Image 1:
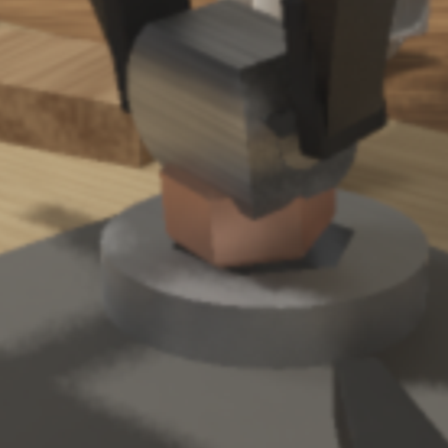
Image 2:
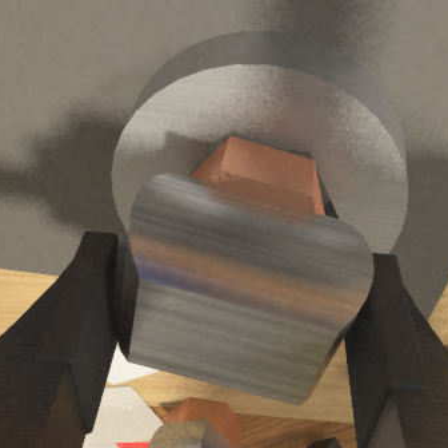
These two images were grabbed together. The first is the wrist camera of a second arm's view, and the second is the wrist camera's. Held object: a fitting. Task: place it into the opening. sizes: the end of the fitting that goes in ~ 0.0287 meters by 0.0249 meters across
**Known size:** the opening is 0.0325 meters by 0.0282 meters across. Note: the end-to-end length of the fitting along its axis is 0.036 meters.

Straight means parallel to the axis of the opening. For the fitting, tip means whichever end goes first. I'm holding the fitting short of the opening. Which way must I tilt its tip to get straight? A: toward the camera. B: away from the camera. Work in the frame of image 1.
A

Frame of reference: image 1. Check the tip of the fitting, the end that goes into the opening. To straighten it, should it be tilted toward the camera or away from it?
Toward the camera

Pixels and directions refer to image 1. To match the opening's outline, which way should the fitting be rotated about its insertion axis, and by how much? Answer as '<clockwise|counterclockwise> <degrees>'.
counterclockwise 10

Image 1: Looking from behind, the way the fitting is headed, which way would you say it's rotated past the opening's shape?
Clockwise.

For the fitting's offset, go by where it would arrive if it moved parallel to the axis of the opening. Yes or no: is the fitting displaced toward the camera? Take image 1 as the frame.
Yes

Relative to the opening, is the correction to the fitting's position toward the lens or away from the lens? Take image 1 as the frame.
Away from the lens

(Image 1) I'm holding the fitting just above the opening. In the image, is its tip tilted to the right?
Yes

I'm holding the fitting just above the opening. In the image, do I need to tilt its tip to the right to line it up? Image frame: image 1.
No
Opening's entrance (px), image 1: (264, 238)
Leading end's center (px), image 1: (252, 228)
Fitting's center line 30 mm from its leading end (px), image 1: (236, 64)
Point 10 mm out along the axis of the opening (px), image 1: (265, 183)
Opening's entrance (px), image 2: (255, 211)
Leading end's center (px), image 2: (253, 207)
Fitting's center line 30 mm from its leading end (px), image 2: (231, 320)
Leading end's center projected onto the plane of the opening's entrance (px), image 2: (255, 198)
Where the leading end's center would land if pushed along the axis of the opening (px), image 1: (251, 244)
